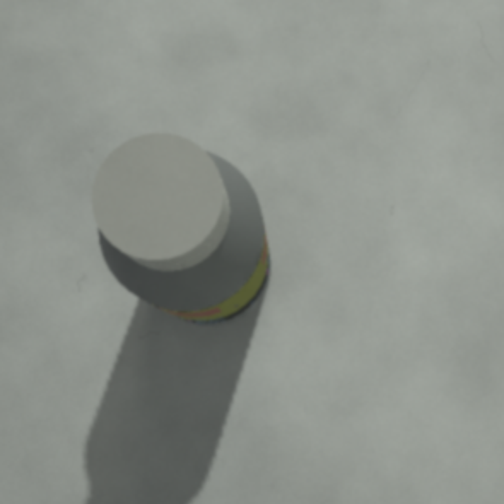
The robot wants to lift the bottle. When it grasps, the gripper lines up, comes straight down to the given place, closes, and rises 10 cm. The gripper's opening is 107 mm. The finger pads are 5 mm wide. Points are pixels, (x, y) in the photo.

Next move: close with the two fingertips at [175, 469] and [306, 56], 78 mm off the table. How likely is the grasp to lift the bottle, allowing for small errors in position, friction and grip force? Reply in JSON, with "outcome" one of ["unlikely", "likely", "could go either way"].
{"outcome": "unlikely"}
